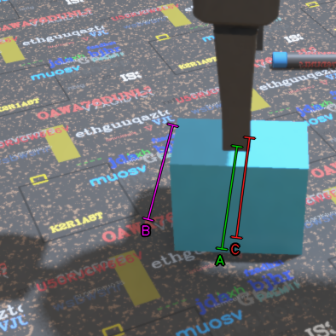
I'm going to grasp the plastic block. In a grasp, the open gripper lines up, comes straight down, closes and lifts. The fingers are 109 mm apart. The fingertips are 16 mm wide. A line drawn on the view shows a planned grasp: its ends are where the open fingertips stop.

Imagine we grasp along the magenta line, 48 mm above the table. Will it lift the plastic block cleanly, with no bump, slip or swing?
No.
